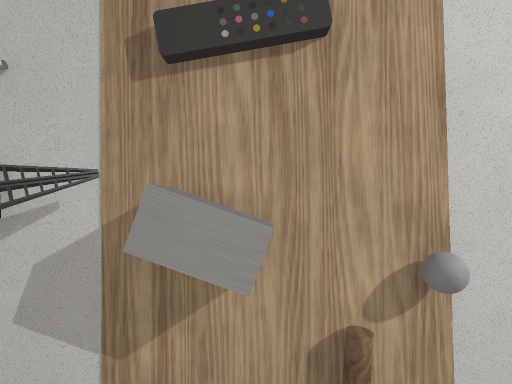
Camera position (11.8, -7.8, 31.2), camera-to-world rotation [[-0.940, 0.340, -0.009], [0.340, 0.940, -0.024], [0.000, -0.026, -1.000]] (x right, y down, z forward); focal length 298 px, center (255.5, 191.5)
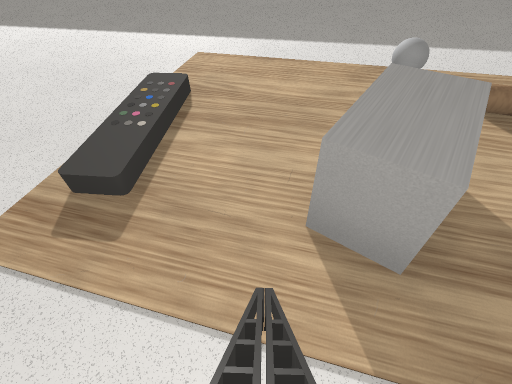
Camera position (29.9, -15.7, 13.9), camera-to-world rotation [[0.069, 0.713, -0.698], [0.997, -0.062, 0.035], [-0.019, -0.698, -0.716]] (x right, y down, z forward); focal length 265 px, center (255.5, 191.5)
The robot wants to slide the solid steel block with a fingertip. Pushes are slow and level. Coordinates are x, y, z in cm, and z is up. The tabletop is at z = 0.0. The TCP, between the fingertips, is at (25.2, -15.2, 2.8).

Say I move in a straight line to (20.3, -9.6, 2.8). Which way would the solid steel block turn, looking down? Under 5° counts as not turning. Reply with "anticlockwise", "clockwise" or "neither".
neither

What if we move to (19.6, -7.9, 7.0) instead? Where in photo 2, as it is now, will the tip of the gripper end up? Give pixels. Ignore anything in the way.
(409, 125)
